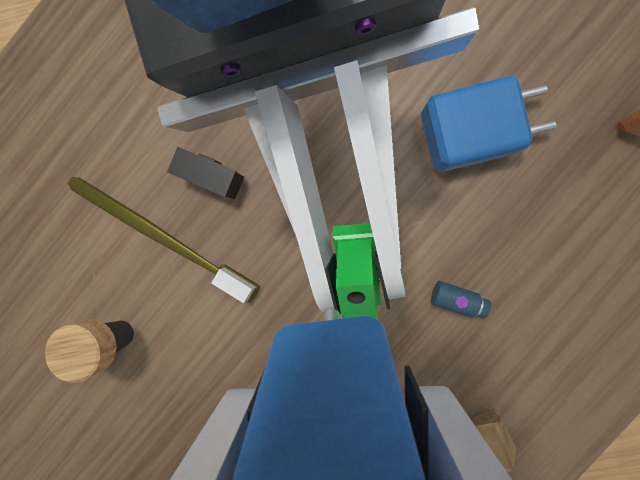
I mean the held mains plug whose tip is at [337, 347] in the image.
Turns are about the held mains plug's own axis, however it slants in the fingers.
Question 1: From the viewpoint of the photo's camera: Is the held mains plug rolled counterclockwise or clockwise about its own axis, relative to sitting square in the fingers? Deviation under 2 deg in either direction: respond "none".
Counterclockwise
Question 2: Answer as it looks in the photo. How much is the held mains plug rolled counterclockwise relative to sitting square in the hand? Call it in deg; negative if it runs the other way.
7
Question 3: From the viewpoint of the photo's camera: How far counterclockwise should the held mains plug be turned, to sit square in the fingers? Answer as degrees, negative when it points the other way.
-7
